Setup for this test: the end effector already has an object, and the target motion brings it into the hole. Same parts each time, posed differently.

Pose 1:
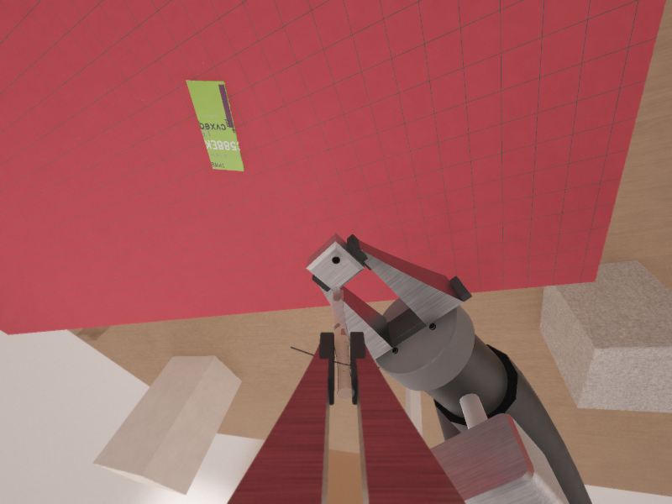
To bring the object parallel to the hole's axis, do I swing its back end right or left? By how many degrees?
Left, 4°

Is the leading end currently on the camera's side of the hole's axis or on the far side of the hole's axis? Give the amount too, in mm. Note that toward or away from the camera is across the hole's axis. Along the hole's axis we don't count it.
Far side, 10.5 mm

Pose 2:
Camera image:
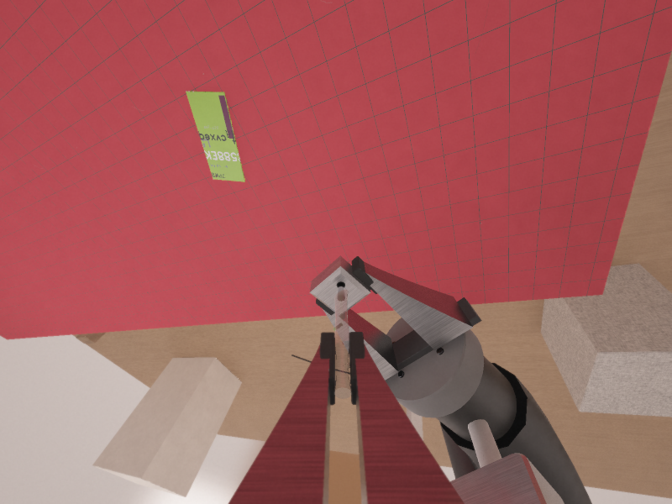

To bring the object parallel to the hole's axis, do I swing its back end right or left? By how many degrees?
0°

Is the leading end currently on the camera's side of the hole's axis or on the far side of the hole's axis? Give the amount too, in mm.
0.0 mm

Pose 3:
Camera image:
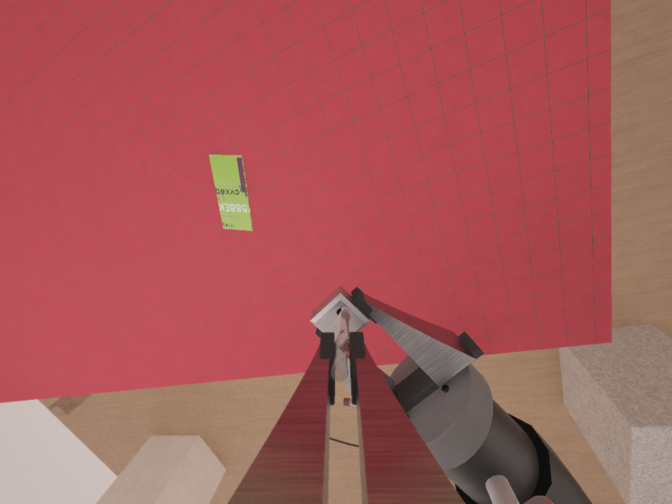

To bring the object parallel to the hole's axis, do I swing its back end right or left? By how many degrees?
Right, 3°

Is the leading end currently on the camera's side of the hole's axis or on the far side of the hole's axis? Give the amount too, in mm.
Camera's side, 2.8 mm

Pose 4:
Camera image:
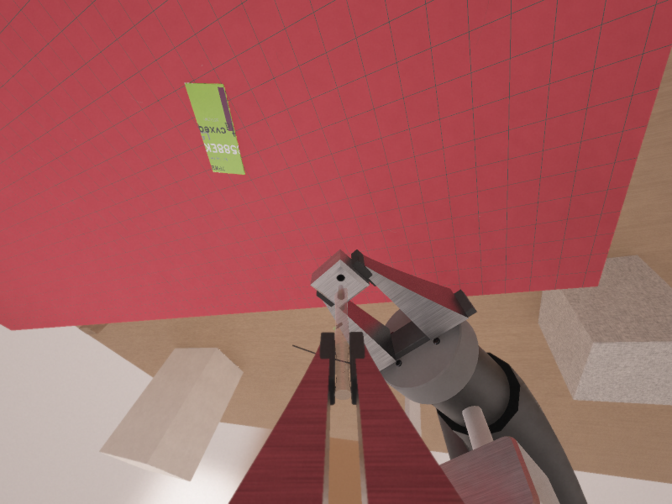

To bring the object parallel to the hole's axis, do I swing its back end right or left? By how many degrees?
0°

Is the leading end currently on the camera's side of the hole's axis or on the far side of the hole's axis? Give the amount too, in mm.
Camera's side, 0.1 mm

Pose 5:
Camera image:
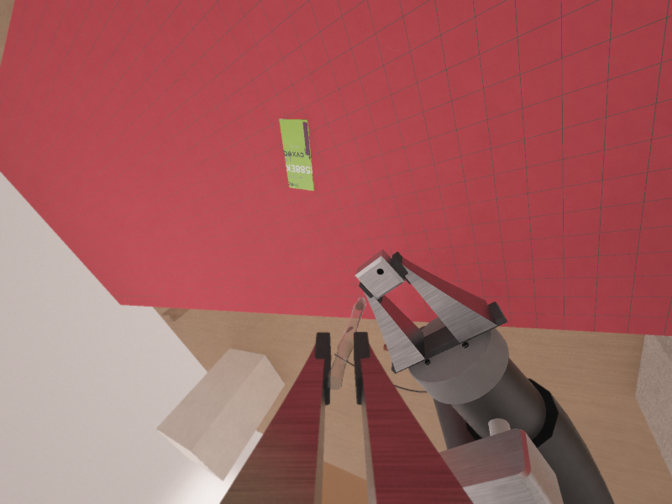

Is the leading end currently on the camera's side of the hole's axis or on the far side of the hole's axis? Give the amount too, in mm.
Camera's side, 1.5 mm

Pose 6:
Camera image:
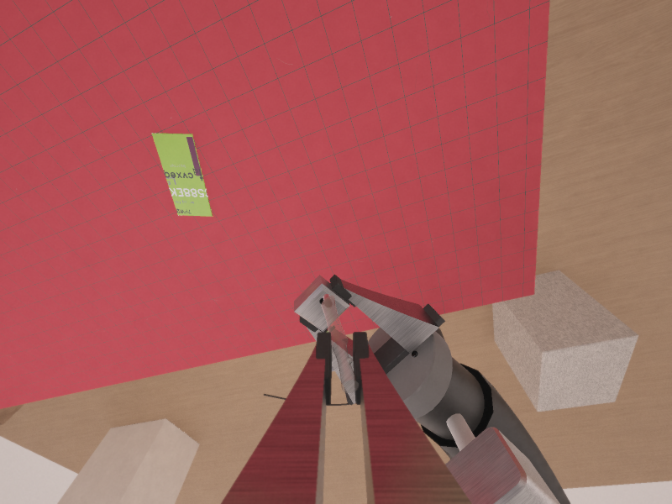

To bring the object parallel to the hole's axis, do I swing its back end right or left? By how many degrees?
0°

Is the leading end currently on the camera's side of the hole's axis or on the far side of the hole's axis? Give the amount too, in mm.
Camera's side, 11.1 mm

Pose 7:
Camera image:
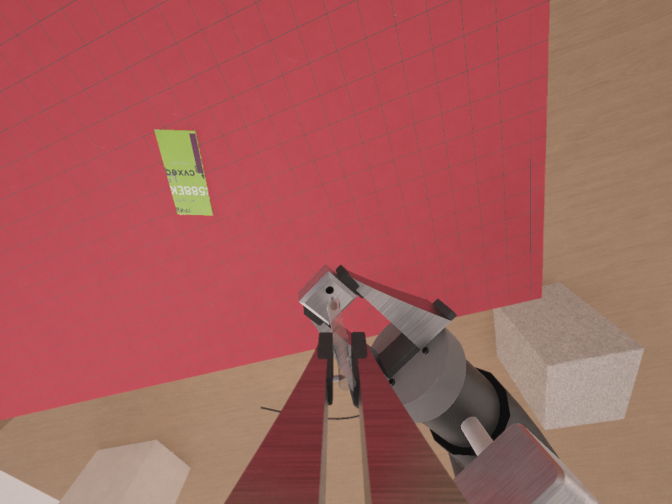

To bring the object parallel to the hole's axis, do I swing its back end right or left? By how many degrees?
Right, 4°

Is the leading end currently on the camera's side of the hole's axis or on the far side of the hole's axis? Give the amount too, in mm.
Far side, 2.8 mm

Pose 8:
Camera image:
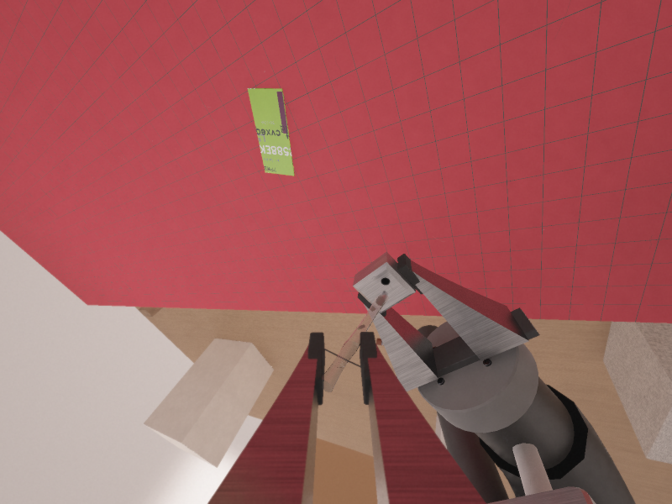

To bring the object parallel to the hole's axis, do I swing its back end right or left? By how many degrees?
Right, 20°

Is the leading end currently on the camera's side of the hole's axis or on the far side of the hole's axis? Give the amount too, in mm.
Far side, 3.1 mm
